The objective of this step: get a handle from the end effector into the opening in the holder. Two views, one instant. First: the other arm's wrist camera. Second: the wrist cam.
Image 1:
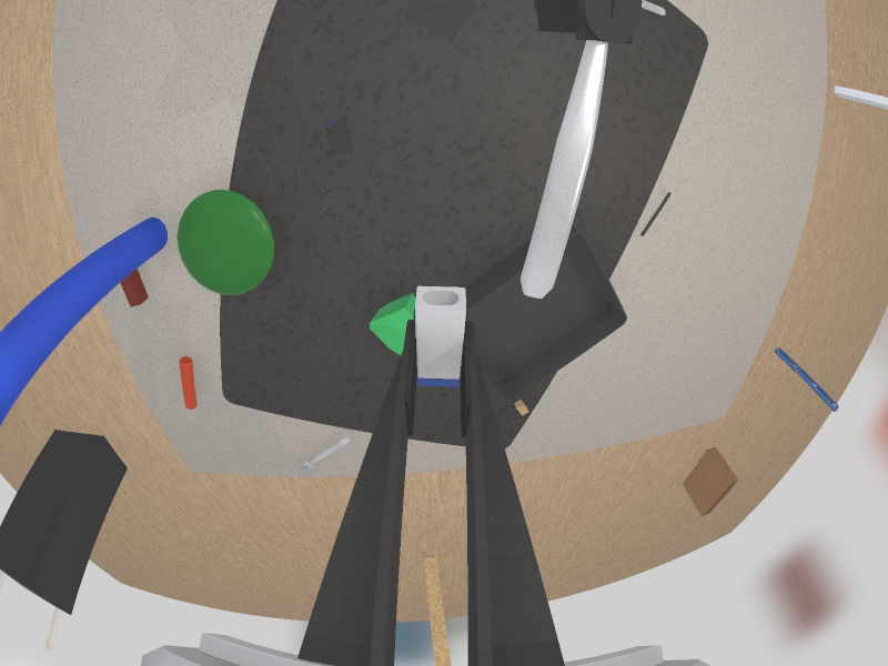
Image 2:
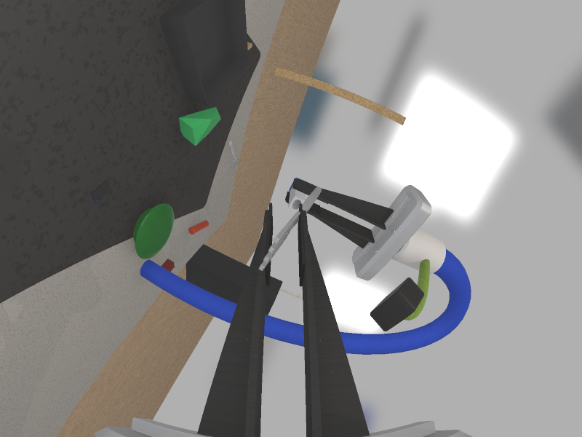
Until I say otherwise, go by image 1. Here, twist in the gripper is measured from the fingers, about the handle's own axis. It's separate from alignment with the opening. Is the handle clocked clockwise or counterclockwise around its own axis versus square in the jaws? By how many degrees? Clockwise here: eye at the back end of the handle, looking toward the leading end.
26° clockwise
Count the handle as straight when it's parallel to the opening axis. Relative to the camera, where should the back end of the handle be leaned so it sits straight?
Toward the camera
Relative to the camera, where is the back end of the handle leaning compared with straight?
Away from the camera
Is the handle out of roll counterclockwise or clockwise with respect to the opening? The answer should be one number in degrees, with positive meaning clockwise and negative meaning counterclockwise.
0
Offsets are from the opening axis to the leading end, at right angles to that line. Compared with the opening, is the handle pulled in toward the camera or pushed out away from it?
Pulled in
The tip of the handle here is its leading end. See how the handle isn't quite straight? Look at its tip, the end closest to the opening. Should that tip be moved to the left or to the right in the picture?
Right
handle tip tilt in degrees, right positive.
-7
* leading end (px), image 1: [532, 295]
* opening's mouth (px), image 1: [441, 297]
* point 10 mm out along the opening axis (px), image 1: [441, 273]
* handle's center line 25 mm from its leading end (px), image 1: [556, 216]
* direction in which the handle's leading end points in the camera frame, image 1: [-0.20, 0.87, 0.45]
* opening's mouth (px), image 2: [296, 204]
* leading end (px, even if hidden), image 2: [317, 191]
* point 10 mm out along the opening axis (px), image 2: [296, 210]
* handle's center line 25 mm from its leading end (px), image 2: [313, 197]
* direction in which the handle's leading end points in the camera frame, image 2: [0.26, -0.31, 0.91]
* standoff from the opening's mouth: 9.8 mm
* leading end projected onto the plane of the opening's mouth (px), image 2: [317, 186]
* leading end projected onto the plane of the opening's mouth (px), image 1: [527, 318]
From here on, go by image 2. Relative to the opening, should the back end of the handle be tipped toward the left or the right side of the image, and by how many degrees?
Toward the right side, 11 degrees
